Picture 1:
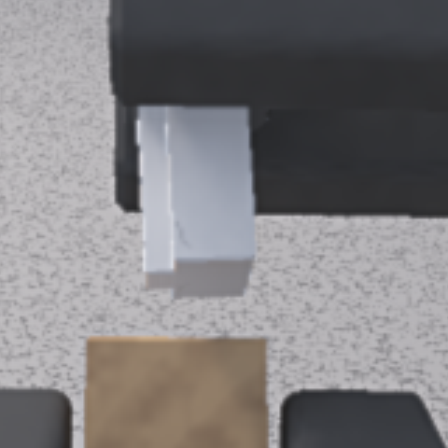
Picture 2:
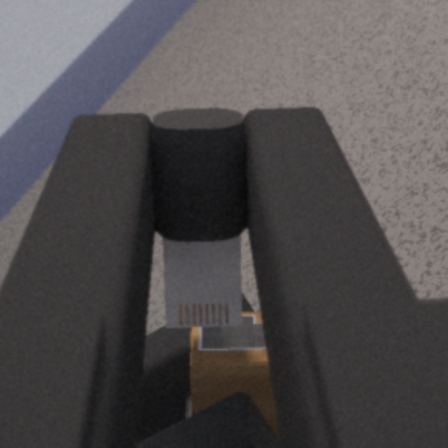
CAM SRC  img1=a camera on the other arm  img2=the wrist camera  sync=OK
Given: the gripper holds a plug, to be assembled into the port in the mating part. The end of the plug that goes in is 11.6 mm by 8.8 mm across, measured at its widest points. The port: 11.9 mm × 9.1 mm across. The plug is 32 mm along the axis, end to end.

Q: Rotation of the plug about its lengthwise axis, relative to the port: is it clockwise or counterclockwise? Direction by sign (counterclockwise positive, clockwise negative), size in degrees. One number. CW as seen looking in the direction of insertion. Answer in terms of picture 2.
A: 1

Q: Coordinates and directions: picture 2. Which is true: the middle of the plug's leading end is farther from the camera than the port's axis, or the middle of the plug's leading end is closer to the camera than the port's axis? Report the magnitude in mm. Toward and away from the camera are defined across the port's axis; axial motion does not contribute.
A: closer, 2.9 mm

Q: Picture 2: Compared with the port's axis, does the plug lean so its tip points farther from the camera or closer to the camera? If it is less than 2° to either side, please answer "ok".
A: closer

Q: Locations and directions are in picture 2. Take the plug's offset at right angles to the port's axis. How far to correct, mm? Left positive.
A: -5.4 mm

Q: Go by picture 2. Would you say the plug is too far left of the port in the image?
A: Yes

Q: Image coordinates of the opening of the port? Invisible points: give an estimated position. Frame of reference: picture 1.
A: [176, 356]

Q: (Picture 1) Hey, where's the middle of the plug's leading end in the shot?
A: [211, 280]

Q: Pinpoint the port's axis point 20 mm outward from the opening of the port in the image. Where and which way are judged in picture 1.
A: [177, 138]

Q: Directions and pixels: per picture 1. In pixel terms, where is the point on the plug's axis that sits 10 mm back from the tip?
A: [205, 167]

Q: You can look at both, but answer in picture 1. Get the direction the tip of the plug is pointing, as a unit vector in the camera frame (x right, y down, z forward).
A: [0.05, 0.97, -0.23]

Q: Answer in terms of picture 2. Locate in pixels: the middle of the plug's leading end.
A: [203, 317]

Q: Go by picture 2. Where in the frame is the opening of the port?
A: [238, 336]

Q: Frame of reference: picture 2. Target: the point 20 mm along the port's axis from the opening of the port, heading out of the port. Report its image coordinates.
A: [235, 221]

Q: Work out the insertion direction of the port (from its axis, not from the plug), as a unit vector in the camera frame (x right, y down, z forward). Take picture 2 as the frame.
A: [0.03, 0.96, 0.27]

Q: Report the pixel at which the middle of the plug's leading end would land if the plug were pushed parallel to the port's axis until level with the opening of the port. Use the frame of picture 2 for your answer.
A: [204, 347]

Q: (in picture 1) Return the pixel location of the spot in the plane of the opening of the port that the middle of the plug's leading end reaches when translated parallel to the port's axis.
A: [211, 342]
